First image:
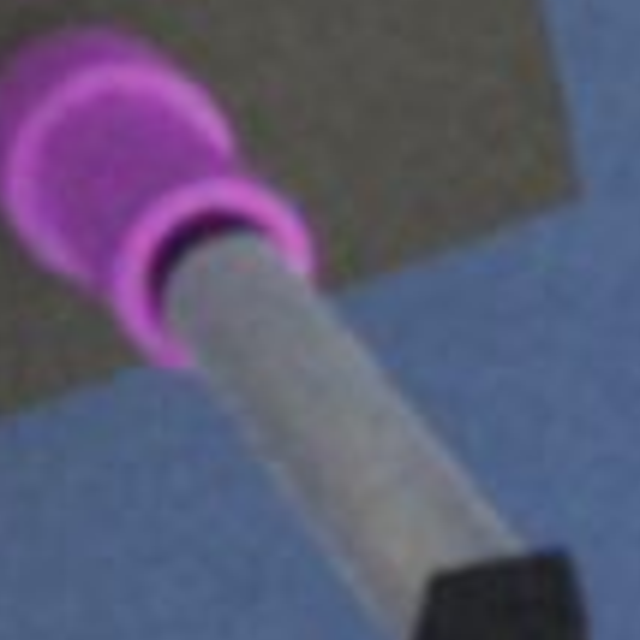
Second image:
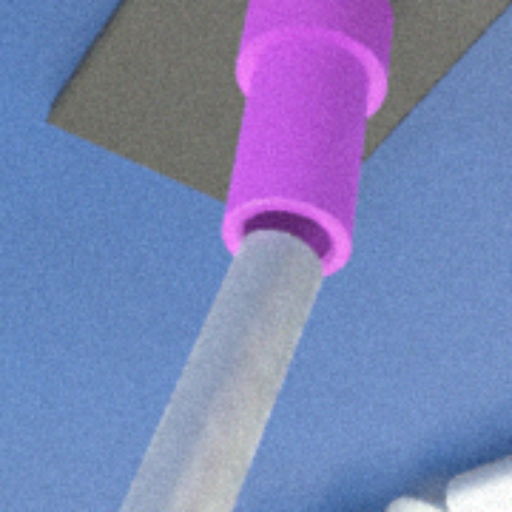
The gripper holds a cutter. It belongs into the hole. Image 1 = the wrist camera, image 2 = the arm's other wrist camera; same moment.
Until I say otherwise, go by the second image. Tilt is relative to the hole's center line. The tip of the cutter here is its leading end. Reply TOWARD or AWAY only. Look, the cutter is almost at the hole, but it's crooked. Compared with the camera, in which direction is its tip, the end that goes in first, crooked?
AWAY
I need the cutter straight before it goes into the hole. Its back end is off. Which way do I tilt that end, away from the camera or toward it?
Away from the camera.
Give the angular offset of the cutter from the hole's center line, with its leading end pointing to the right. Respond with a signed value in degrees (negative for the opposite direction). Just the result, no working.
11
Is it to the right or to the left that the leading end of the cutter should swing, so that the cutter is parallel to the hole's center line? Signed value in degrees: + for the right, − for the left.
-11
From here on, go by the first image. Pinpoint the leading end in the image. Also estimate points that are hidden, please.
(224, 287)
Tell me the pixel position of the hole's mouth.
(216, 278)
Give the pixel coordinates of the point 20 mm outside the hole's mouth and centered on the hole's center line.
(310, 379)
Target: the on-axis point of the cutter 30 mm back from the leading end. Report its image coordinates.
(401, 521)
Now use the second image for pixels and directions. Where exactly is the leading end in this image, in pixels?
(283, 255)
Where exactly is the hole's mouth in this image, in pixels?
(285, 242)
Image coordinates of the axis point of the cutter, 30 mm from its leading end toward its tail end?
(190, 477)
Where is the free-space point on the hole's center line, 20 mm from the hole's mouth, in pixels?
(262, 398)
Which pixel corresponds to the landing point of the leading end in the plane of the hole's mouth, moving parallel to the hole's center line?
(285, 242)
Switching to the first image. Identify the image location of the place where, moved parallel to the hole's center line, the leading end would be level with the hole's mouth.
(216, 278)
